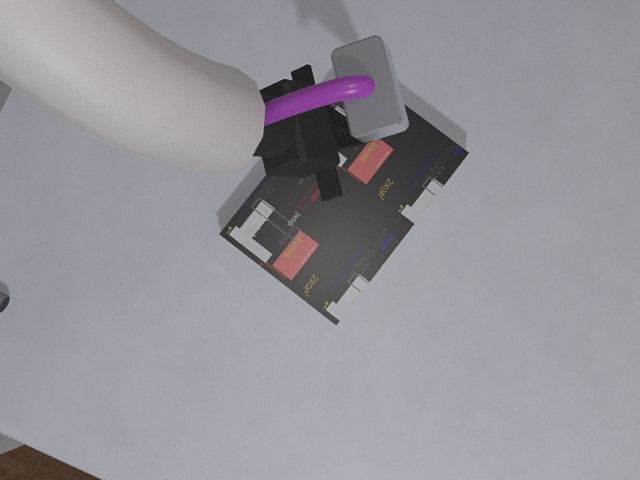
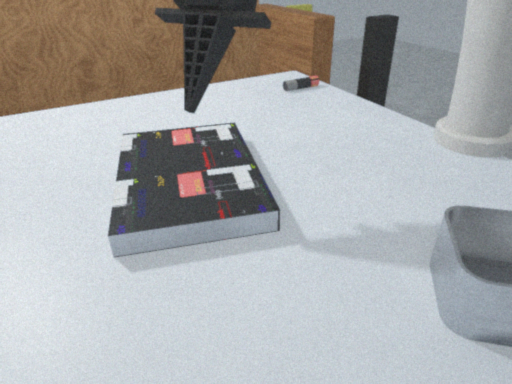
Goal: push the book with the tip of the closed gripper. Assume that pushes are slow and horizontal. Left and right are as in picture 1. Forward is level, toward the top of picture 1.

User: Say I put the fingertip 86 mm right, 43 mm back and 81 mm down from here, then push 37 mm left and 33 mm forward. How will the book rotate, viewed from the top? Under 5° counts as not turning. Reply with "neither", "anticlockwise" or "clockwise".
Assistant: anticlockwise
